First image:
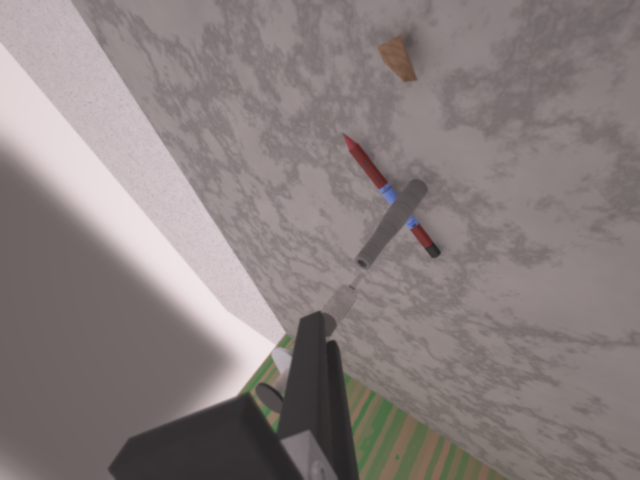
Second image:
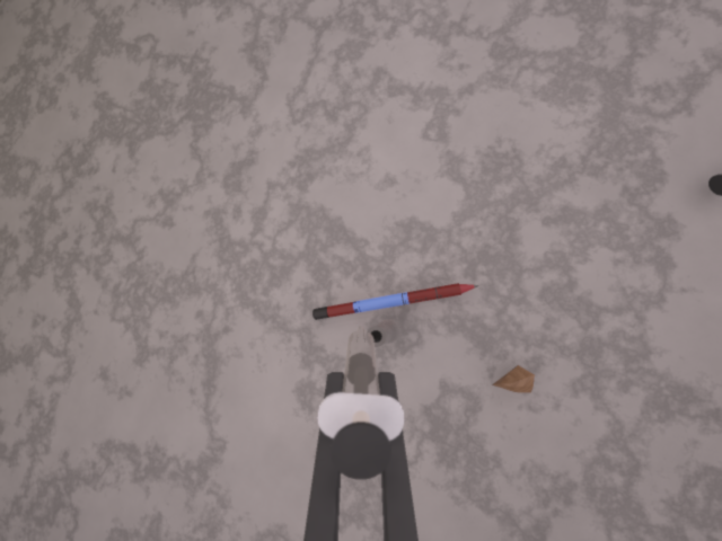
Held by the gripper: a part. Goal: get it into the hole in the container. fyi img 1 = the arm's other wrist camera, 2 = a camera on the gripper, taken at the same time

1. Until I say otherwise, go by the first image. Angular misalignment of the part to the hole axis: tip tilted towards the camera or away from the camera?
Away

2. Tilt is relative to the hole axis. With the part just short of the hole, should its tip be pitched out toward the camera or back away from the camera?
Out toward the camera

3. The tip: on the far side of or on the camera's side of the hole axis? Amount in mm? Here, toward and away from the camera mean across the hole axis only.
Far side, 8.4 mm

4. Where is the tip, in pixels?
(361, 275)

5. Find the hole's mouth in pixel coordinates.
(361, 263)

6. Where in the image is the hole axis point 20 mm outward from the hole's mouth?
(346, 284)

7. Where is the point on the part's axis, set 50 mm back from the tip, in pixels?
(326, 321)

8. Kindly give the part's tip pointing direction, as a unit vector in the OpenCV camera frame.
[0.50, -0.44, 0.75]

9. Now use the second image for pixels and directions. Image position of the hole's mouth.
(375, 336)

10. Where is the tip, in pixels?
(361, 328)

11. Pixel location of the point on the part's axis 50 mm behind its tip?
(361, 367)

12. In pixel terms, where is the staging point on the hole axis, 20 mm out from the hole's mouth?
(369, 339)

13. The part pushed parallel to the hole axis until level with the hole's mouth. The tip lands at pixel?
(362, 328)

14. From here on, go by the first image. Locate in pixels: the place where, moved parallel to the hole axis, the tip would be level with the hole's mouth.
(363, 272)

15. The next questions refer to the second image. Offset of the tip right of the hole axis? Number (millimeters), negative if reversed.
-8.3

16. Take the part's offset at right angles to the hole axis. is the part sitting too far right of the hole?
no
